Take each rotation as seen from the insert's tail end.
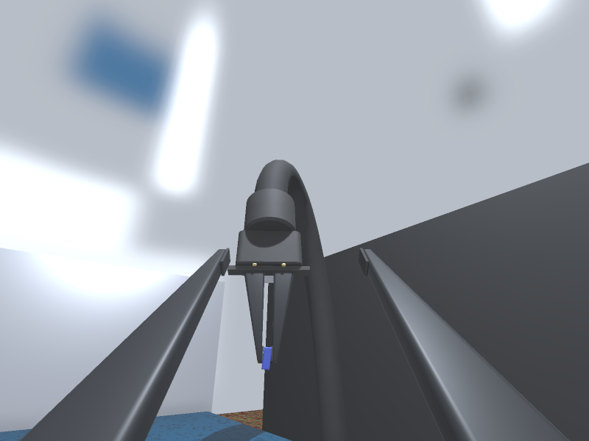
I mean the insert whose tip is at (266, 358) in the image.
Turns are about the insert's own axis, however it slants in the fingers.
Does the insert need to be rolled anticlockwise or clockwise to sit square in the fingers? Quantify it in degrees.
clockwise, 6 deg
